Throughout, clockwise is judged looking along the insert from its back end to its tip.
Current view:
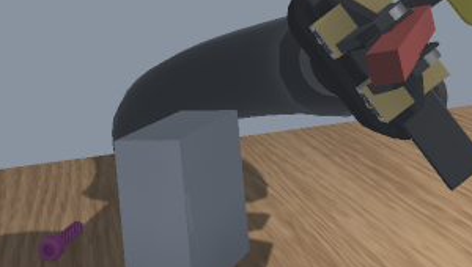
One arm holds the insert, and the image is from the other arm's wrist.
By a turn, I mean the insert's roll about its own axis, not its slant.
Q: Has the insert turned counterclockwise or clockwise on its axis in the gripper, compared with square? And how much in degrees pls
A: 25.4° counterclockwise
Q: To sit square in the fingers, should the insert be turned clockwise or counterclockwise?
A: clockwise
